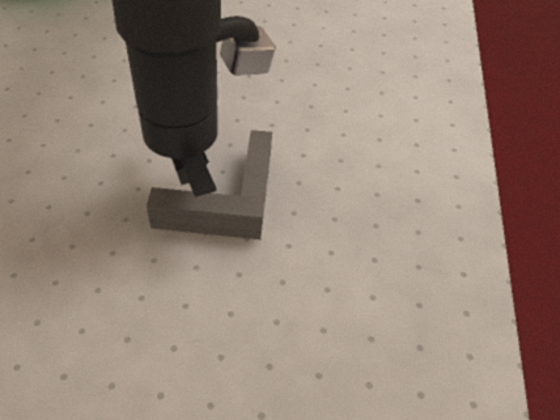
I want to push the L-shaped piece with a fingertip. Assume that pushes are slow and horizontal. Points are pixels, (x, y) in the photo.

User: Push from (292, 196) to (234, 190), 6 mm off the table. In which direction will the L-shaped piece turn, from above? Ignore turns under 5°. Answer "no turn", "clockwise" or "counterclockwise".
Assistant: counterclockwise

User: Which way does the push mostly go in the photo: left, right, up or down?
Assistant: left
